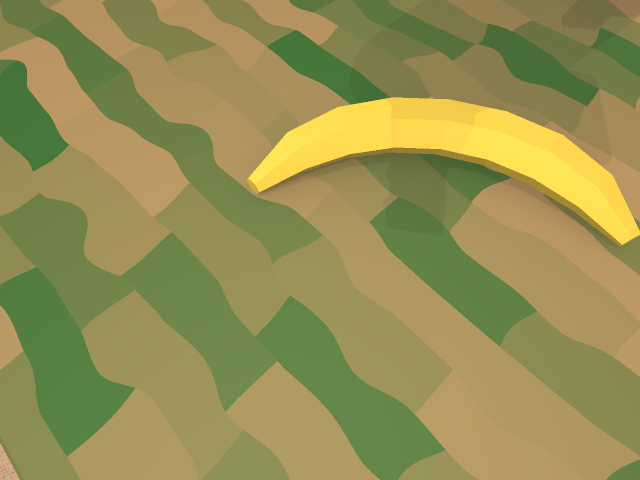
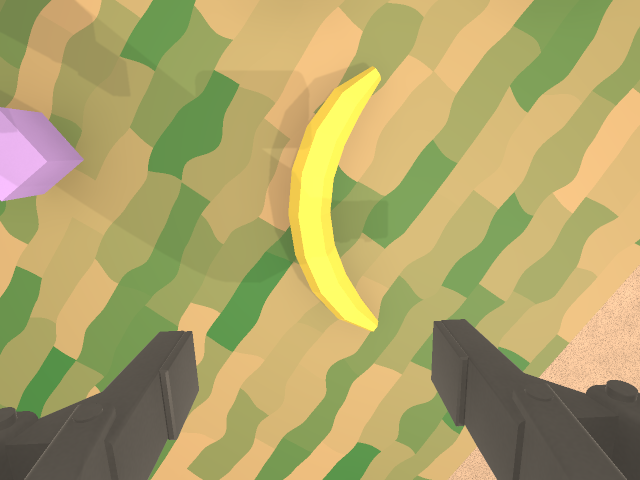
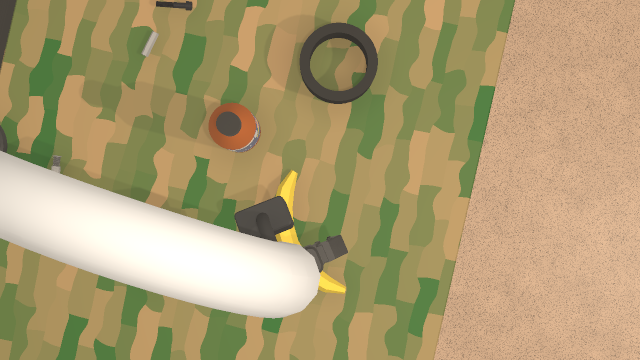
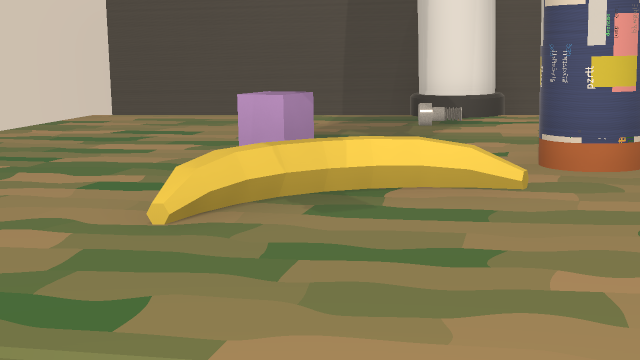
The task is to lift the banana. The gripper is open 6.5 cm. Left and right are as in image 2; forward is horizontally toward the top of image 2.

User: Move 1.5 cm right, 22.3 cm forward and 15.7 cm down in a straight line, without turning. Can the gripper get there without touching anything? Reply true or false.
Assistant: false
